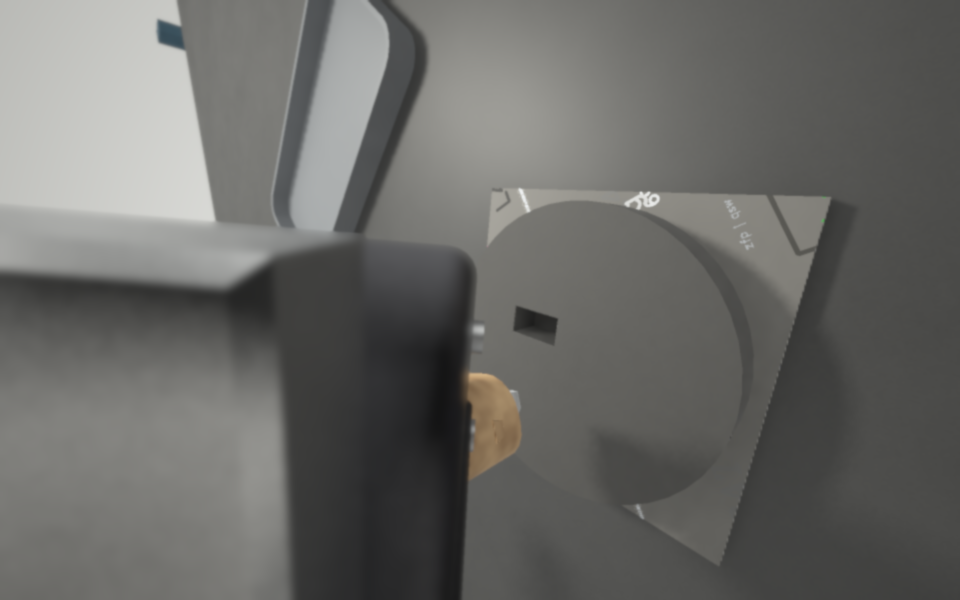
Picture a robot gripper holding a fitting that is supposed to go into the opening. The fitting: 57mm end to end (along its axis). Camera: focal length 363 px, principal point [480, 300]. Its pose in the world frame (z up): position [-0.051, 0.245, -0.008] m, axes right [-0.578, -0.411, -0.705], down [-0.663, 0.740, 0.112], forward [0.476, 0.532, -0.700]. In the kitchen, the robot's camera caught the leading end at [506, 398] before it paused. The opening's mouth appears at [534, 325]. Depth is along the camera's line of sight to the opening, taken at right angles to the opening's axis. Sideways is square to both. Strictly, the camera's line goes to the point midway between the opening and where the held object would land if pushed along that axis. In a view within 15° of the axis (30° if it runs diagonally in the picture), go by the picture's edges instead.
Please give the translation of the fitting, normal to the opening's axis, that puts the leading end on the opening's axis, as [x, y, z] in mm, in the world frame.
[15.1, -9.1, 0.0]
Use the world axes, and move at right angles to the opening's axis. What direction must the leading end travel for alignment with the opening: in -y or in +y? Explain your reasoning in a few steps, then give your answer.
Move down in the image ≈ -17.6 mm, along [-0.89, 0.45, 0.00]
Move away from the camera ≈ -1.4 mm, along [0.45, 0.89, 0.00]
y: -17.6 × 0.45 + -1.4 × 0.89 = -9.2 mm
Answer: -y
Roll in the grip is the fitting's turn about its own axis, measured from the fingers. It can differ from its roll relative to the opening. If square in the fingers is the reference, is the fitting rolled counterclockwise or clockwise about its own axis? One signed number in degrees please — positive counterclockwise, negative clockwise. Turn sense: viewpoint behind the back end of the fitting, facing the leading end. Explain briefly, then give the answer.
Across its leading end, its midline runs from [504, 390] to [507, 406]
Square in the fingers, that would run from [507, 390] to [505, 405]
So it's rolled about 21° counterclockwise
Answer: 21
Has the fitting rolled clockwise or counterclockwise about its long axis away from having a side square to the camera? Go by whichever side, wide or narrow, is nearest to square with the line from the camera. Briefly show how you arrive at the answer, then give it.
Across its leading end, its midline runs from [504, 390] to [507, 406]
Square to the camera, that would run from [503, 390] to [509, 406]
So it's rolled about 20° clockwise
Answer: clockwise
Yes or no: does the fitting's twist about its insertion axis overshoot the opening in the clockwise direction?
No
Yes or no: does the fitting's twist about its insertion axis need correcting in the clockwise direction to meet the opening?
Yes
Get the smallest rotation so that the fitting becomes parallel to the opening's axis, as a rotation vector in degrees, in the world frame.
[1, -1, 0]
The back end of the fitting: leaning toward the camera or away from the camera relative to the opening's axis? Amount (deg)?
away, 1°
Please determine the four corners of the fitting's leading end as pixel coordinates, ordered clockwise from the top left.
[493, 389], [517, 390], [520, 407], [496, 405]
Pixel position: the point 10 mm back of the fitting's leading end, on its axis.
[480, 409]
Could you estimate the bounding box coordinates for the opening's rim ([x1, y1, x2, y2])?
[513, 305, 557, 346]
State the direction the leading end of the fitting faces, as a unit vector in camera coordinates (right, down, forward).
[0.72, -0.12, 0.68]
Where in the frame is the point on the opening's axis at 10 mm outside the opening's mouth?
[514, 330]
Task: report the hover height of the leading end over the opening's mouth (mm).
21.8 mm
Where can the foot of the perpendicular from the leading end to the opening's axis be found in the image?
[488, 337]
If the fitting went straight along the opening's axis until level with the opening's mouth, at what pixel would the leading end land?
[550, 378]
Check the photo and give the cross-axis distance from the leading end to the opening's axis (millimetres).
17.7 mm
